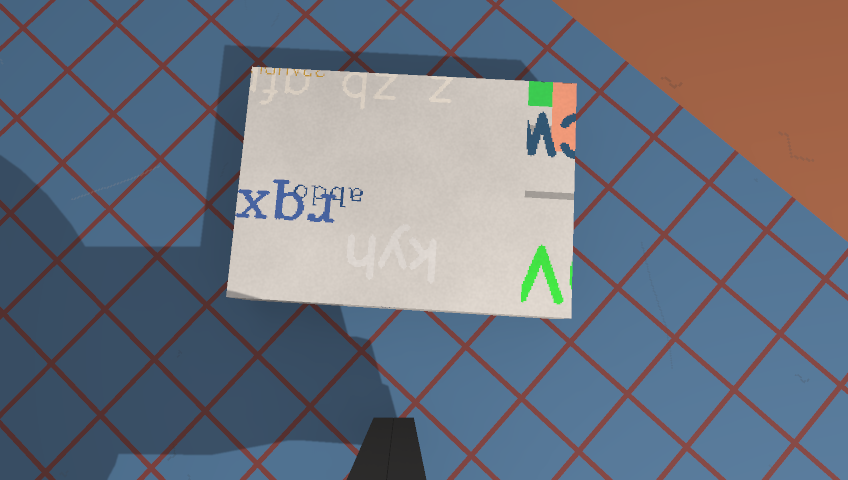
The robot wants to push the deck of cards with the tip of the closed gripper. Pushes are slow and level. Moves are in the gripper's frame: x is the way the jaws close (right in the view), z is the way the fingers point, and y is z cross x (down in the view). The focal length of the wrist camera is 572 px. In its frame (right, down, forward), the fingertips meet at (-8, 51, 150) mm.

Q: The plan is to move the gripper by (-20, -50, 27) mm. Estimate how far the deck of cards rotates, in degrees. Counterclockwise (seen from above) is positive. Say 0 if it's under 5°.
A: -27

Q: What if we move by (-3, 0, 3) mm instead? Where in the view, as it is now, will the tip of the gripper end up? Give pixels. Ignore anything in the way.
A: (383, 427)
